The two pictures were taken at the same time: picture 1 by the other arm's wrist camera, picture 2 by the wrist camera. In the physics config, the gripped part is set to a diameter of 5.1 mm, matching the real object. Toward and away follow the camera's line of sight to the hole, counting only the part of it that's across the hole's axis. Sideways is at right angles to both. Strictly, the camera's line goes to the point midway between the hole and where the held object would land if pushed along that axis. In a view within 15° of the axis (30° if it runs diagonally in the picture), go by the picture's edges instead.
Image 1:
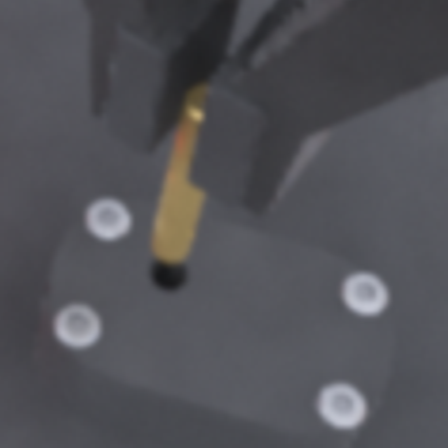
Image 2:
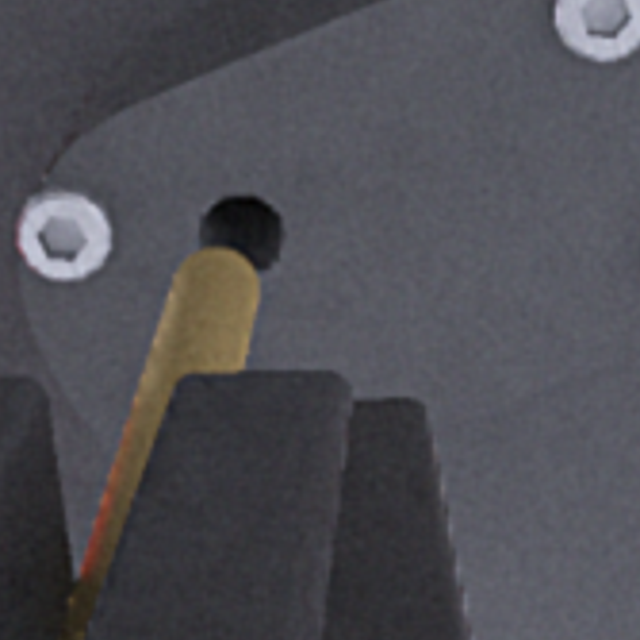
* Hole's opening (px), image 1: x=168, y=272
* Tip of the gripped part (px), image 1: x=170, y=246
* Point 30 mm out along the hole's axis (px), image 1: x=203, y=174
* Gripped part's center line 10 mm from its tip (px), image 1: x=178, y=212
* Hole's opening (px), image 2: x=241, y=235
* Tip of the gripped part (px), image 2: x=217, y=285
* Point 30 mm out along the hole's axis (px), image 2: x=204, y=471
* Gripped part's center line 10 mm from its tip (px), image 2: x=196, y=360
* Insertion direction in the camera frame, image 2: [-0.14, -0.41, 0.90]
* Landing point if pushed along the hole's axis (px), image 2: x=226, y=238
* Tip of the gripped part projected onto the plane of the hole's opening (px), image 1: x=162, y=269
